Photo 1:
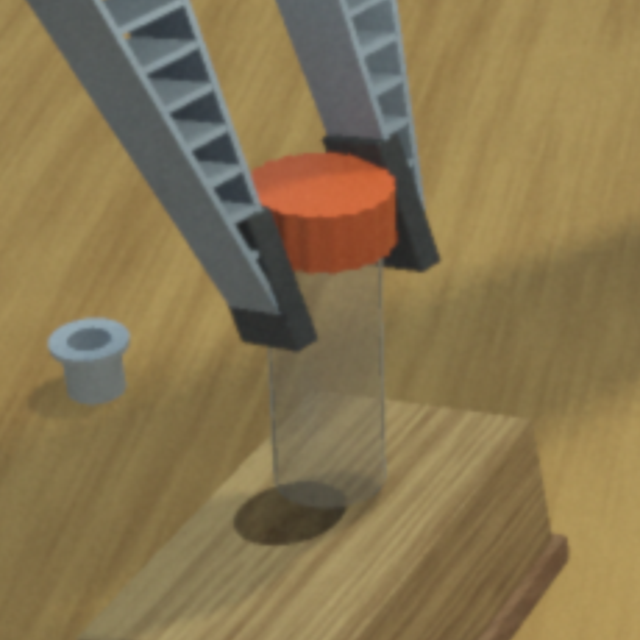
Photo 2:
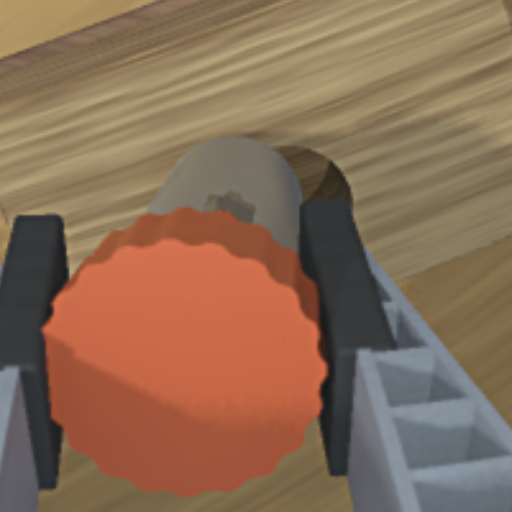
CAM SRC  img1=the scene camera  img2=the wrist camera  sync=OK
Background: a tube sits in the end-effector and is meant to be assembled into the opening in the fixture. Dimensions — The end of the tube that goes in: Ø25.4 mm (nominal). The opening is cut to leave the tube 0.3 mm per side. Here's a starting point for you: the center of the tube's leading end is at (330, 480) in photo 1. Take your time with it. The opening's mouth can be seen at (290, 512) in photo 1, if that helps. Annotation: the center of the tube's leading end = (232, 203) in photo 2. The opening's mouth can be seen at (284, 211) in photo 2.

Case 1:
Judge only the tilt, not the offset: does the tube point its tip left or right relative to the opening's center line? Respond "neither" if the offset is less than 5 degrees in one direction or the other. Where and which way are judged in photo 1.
Left
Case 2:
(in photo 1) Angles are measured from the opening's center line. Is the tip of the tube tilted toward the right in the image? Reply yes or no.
no
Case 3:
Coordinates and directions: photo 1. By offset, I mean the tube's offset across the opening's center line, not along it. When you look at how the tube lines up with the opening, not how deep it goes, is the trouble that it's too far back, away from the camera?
Yes
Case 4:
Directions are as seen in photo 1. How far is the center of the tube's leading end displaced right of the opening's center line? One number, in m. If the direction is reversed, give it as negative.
+0.0103
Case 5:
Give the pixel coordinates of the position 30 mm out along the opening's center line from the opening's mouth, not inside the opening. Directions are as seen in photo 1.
(264, 403)
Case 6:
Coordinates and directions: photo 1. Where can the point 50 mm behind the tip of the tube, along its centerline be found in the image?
(323, 291)
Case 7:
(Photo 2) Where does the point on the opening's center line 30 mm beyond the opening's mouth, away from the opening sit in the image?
(301, 277)
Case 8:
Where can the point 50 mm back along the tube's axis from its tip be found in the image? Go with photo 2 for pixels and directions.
(204, 295)
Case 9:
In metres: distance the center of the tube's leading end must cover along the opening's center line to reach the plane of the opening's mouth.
0.0047 m
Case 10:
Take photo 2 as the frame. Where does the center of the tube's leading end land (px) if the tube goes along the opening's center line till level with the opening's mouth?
(231, 194)
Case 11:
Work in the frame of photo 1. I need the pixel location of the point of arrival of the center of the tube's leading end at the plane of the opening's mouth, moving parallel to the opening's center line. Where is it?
(334, 497)
